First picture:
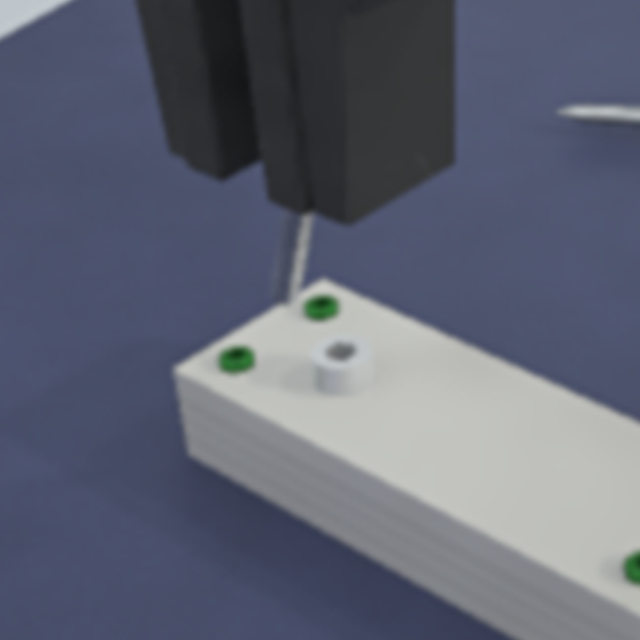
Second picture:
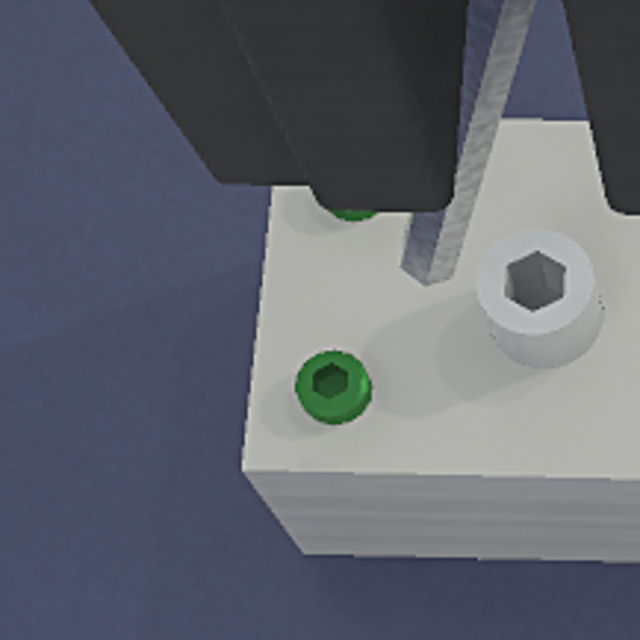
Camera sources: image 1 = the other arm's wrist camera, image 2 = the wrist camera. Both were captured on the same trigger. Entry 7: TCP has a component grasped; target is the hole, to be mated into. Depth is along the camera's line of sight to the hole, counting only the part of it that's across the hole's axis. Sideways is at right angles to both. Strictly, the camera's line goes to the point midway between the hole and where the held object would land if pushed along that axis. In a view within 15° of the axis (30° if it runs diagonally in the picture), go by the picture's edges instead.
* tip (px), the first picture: (284, 296)
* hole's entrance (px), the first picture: (341, 351)
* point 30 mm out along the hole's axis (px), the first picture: (314, 127)
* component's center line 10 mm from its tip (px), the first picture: (293, 238)
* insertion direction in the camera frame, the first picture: [0.06, 0.84, 0.53]
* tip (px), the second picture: (427, 261)
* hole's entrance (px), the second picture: (535, 281)
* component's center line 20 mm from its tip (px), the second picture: (484, 48)
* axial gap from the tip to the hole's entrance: 8 mm
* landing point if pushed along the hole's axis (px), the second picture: (457, 334)
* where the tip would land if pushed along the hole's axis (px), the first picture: (291, 352)

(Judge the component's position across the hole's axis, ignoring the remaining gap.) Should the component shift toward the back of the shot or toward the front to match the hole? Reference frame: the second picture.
Toward the back

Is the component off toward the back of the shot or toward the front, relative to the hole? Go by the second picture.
Toward the front

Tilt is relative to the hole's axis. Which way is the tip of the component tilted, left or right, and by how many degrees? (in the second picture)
Left, 18.5 degrees

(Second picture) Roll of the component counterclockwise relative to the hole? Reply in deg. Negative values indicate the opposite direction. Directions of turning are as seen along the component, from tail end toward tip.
+0.5

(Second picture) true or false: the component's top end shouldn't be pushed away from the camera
false

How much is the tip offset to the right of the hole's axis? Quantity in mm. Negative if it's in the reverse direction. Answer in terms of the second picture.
-6

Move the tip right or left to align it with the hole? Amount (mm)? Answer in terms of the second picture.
right, 6 mm

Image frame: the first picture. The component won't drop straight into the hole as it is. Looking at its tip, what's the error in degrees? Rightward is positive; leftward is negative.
-11.7°

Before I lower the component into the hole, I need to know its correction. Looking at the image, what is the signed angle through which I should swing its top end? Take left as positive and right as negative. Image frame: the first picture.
11.7°

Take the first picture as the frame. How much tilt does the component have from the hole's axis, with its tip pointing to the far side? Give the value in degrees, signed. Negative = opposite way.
+17.2

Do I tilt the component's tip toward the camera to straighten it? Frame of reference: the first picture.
Yes.
